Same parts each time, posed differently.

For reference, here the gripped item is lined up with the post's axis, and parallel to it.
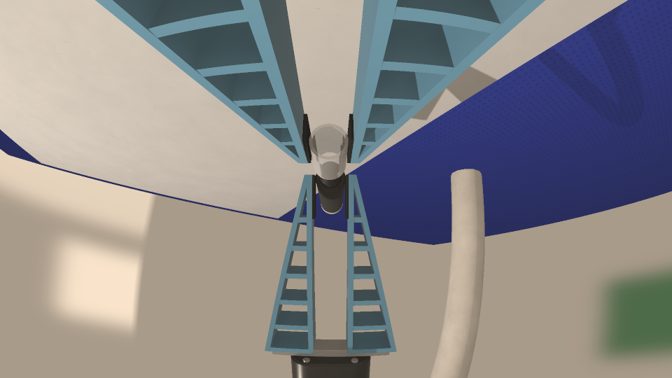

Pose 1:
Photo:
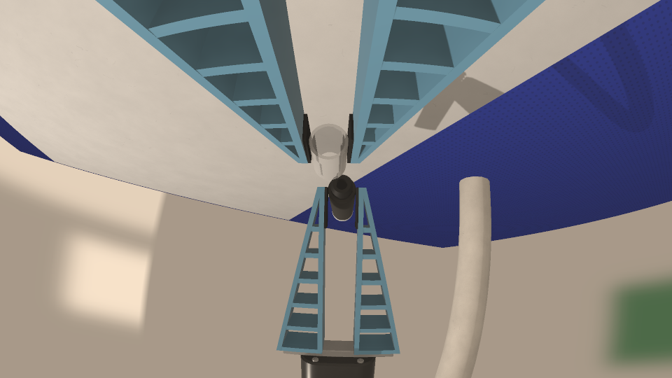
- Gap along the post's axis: 26.0 mm

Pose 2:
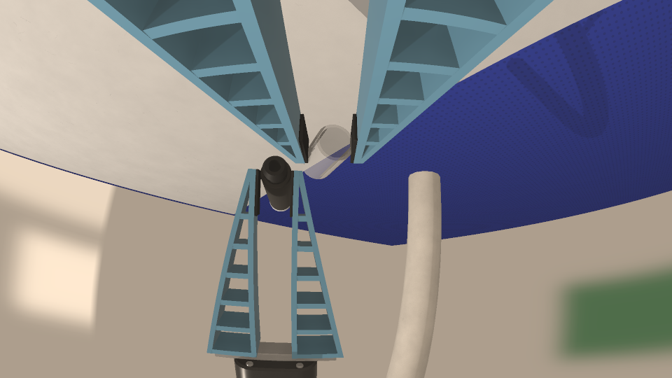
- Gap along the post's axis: 3.7 mm

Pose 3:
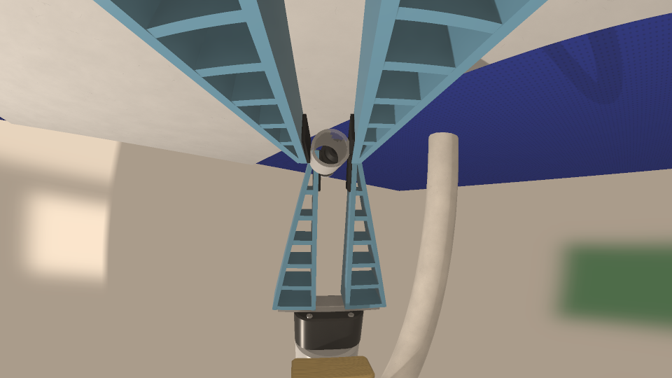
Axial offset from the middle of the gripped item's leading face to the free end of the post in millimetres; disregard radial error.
Hard to tell from nearly end-on: probably 18 to 39 mm. A look from the side would help.

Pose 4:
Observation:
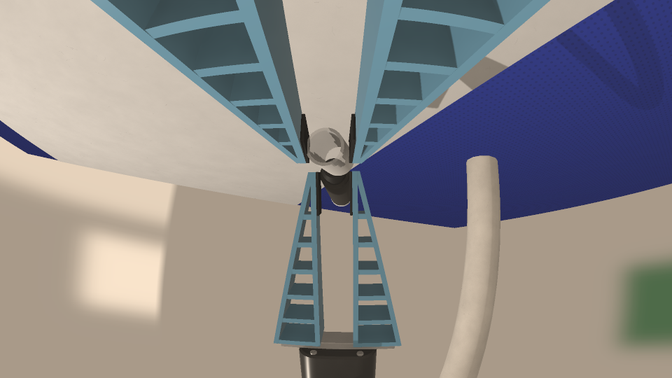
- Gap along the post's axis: 11.6 mm

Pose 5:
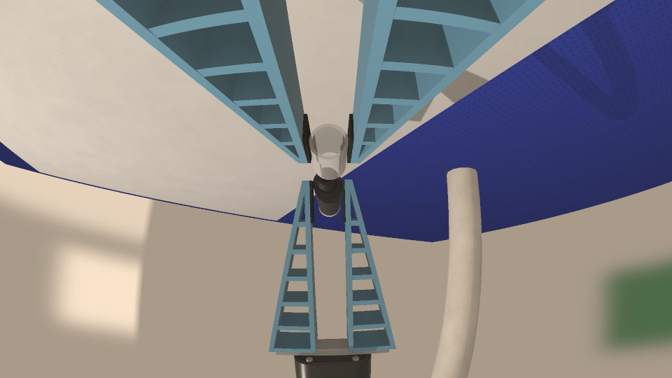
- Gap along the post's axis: 19.2 mm

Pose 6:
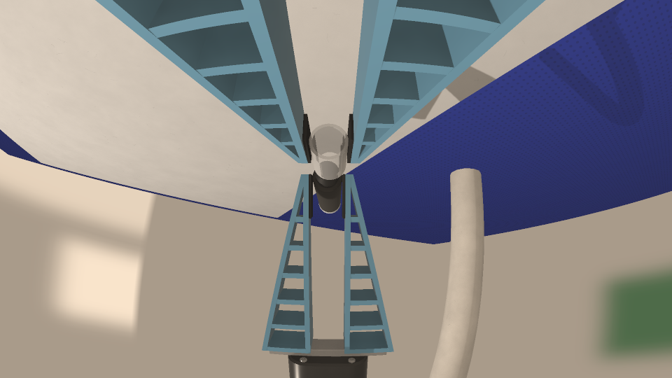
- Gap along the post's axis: 11.5 mm

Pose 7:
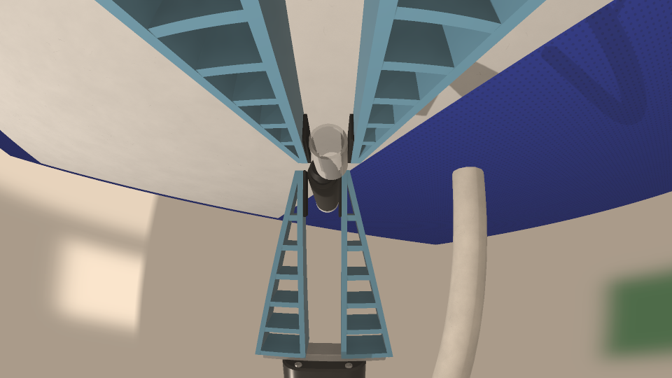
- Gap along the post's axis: 2.1 mm
